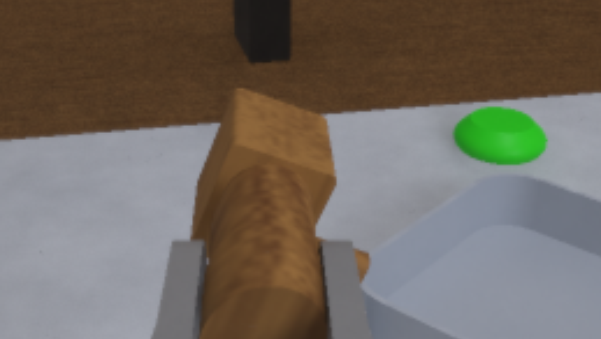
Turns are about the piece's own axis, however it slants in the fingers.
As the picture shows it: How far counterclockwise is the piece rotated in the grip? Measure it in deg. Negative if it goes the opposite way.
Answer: -21
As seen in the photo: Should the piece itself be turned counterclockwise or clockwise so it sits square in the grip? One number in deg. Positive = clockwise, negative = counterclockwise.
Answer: -21
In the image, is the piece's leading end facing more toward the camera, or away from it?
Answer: Away
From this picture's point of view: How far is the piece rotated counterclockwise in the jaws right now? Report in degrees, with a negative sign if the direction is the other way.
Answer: -21
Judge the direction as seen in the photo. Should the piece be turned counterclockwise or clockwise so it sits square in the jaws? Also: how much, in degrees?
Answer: Counterclockwise, 21°
